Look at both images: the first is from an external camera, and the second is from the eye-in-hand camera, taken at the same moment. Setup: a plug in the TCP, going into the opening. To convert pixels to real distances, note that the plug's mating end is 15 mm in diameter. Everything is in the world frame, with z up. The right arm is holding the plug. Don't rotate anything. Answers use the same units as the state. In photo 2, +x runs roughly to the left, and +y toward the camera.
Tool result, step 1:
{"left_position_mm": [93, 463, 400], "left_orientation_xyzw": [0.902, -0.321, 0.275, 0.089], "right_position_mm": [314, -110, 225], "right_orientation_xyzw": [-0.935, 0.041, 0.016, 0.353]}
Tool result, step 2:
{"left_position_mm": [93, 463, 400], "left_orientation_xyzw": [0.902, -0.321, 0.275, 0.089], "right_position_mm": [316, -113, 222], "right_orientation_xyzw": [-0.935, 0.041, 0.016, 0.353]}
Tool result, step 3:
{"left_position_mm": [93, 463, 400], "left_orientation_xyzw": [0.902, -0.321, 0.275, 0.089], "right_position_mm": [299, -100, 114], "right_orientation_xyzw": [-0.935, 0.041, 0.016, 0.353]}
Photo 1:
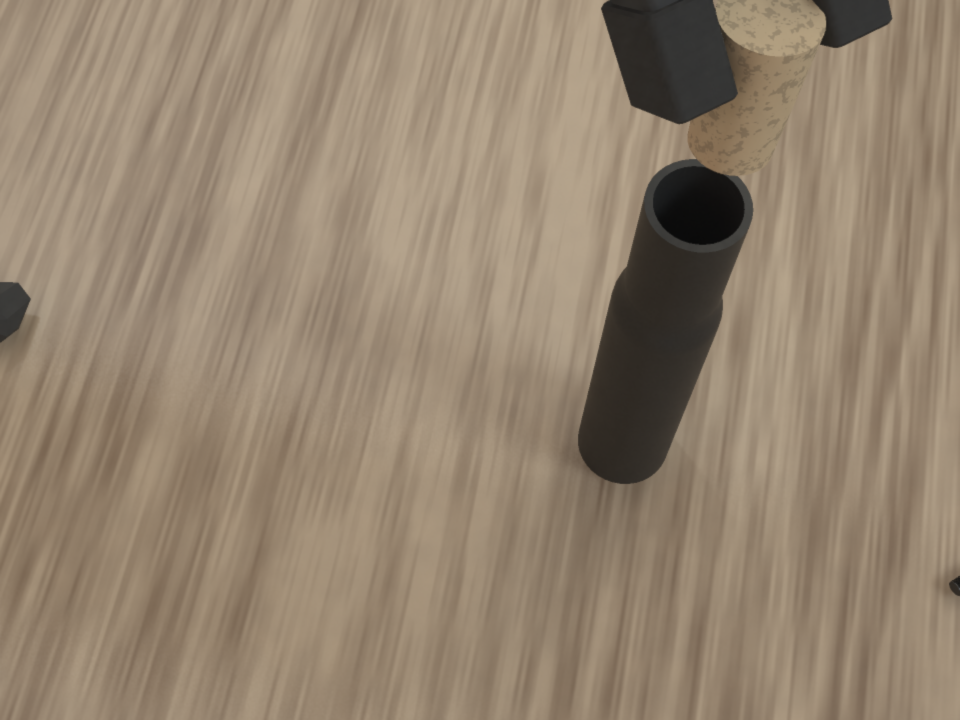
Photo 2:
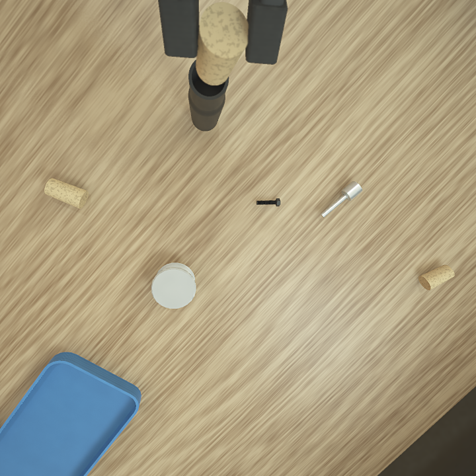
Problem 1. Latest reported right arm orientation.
[-0.935, 0.041, 0.016, 0.353]

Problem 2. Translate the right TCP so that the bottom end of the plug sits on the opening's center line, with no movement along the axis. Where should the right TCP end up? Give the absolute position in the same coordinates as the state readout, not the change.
[300, -101, 114]

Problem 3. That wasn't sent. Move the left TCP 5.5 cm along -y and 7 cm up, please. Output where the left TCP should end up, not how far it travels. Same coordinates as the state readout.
[93, 408, 470]
